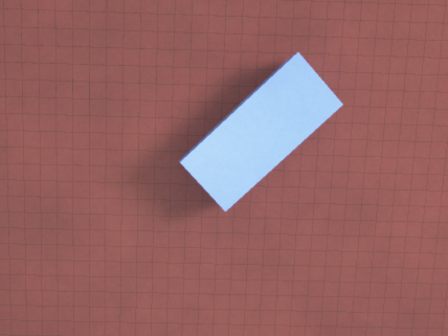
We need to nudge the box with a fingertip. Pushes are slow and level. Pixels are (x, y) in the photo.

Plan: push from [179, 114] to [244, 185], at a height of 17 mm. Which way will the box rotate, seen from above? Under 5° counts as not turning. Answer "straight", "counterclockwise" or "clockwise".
counterclockwise
